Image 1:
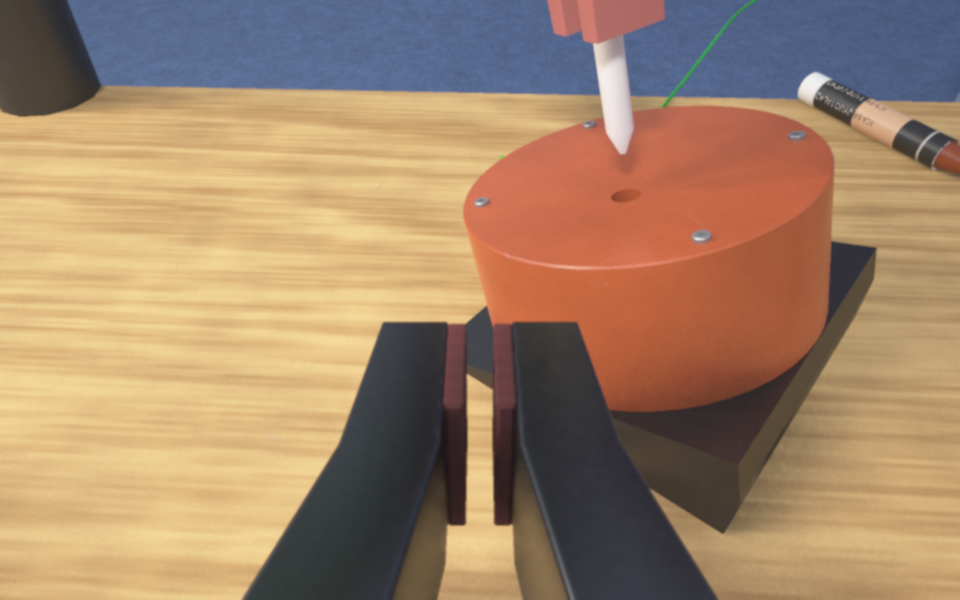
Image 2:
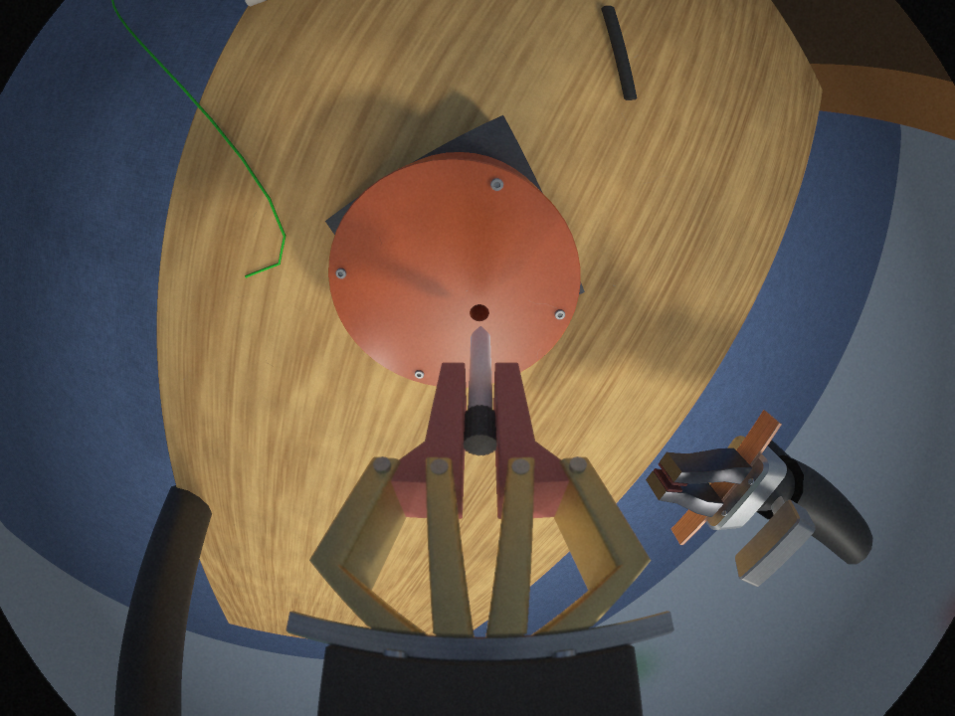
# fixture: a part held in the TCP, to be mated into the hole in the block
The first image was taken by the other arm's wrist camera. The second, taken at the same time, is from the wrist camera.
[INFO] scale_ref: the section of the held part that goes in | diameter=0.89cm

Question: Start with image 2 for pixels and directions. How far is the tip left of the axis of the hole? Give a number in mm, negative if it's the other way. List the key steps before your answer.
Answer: Tip at (480, 328), hole at (479, 313)
Gap along the axis ≈ 15.7 mm
Pushed straight in, it lands at (480, 311)
Its miss has a component of 1.1 px right
Scale that way ≈ 1.96 px/mm
Offset = 1.1 / 1.96 = 0.6 mm
Final answer: -0.6
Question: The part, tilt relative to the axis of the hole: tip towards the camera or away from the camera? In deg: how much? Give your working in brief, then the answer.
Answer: Tip at (480, 328)
50 mm back along its center line: (480, 405)
If it were straight, that would be at (480, 404)
The difference has a component of 0.6 px away from the camera
At about 1.97 px/mm, that's 0.6 / 1.97 = 0.3 mm
Its rear end leans asin(0.3 / 50) = 0° that way
Final answer: 0 degrees
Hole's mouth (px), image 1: (625, 195)
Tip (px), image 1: (623, 152)
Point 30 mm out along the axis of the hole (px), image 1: (614, 111)
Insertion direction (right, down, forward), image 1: [0.23, 0.82, 0.53]
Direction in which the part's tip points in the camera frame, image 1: [0.23, 0.82, 0.53]
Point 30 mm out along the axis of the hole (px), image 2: (479, 347)
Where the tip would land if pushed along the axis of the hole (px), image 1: (628, 195)
